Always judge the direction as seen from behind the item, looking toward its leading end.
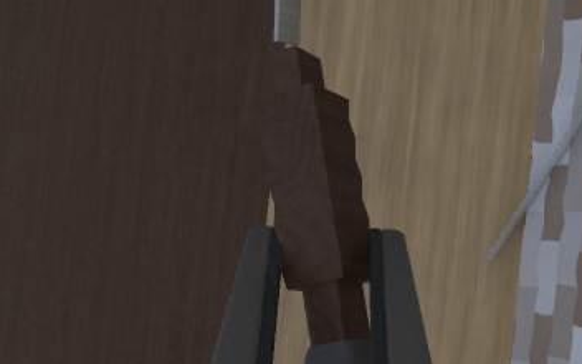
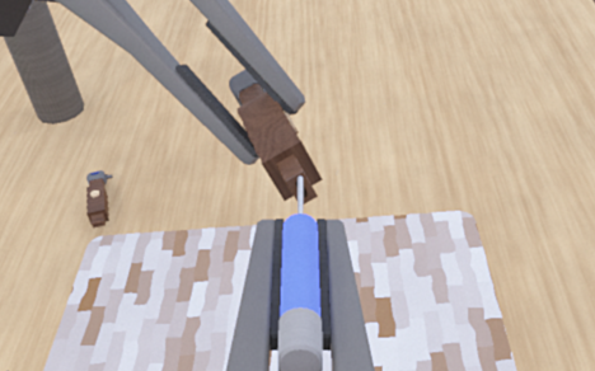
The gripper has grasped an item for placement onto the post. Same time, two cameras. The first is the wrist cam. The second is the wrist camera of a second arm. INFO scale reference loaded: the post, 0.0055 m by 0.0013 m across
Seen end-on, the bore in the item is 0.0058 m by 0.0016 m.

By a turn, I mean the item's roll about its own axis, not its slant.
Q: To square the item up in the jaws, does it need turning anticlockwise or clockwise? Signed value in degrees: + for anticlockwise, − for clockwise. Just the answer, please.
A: -29
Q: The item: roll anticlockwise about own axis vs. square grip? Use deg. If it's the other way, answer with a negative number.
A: +29
